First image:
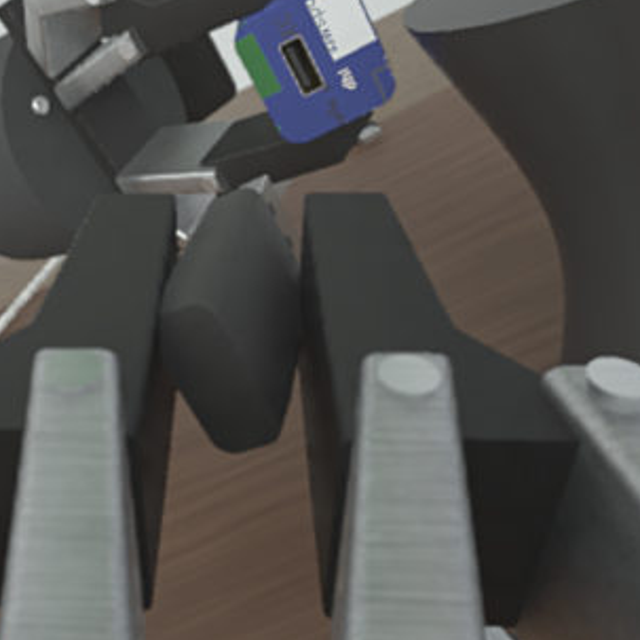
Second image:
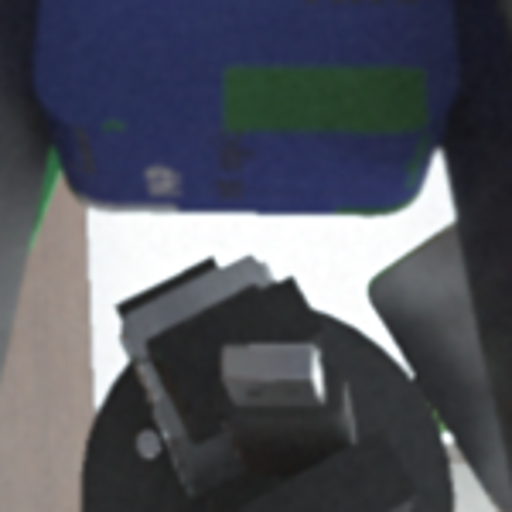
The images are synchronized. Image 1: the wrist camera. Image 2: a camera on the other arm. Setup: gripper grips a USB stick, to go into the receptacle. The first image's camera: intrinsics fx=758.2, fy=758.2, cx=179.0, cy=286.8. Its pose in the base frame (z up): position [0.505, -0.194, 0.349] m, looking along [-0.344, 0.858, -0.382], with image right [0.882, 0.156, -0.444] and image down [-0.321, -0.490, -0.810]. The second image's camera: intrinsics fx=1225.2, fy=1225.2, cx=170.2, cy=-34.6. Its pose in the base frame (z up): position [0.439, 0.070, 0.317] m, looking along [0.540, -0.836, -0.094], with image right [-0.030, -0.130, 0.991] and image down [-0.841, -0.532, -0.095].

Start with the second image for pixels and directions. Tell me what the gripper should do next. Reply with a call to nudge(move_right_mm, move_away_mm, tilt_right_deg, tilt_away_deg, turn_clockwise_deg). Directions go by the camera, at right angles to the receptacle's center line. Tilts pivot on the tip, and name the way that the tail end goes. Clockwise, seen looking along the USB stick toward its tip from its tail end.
nudge(-2.3, 4.8, -8, 3, 0)
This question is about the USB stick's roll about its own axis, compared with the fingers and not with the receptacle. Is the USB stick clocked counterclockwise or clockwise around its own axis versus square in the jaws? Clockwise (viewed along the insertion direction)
Counterclockwise
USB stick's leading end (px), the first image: [271, 215]
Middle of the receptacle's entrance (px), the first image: [302, 66]
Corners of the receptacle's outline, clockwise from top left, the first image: [279, 46], [299, 35], [324, 85], [304, 95]
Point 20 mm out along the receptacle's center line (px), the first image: [303, 98]
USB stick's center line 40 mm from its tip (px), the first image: [218, 370]
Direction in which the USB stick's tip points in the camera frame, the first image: [0.24, -0.47, 0.85]
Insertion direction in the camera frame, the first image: [0.12, -0.55, 0.82]
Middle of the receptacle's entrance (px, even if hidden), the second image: [257, 94]
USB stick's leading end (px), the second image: [267, 361]
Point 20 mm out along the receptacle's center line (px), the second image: [255, 184]
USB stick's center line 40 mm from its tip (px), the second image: [298, 445]
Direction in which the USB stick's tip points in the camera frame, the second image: [-0.18, -0.58, -0.79]
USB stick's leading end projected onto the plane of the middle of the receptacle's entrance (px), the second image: [282, 146]
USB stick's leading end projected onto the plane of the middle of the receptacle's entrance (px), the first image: [277, 68]
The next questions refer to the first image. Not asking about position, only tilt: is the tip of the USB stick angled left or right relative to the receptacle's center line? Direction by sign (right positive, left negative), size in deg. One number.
7
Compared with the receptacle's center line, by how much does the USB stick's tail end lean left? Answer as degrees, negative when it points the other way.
7
